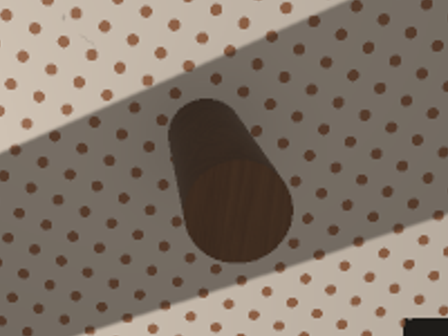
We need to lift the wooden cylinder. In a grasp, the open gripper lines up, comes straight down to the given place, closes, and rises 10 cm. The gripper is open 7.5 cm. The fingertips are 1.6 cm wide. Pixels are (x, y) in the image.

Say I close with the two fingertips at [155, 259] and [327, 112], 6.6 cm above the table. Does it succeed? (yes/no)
yes
